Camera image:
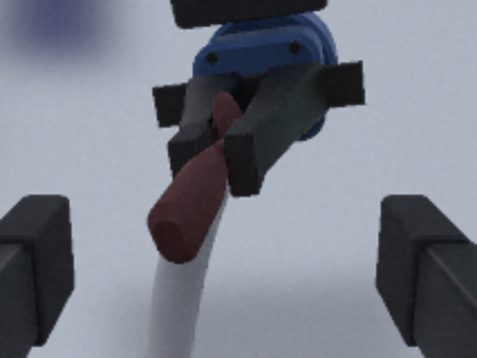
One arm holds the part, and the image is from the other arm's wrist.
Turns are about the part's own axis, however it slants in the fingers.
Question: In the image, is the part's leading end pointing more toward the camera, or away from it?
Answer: toward
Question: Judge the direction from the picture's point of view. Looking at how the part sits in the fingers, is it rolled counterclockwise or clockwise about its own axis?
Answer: counterclockwise
